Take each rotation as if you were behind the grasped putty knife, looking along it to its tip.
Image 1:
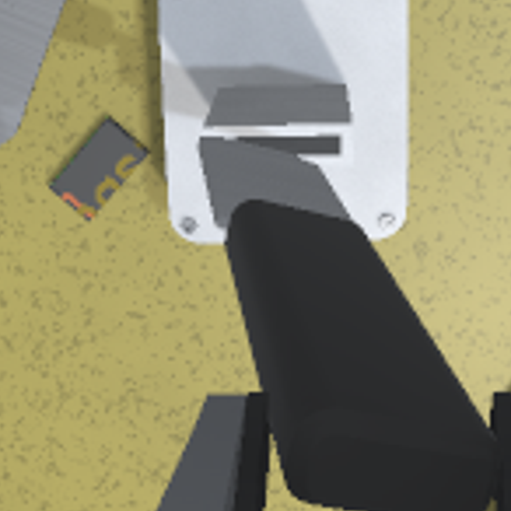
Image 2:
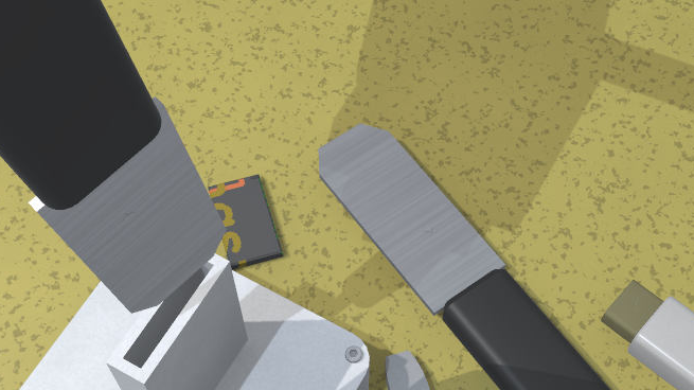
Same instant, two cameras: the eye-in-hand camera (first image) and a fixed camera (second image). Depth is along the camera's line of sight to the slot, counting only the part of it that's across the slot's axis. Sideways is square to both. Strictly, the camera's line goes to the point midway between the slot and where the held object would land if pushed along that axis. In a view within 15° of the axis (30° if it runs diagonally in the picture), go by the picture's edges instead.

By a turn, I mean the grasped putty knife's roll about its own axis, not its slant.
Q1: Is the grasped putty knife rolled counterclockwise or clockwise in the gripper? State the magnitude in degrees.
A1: 17° clockwise
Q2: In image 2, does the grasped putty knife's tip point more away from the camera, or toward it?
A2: Away
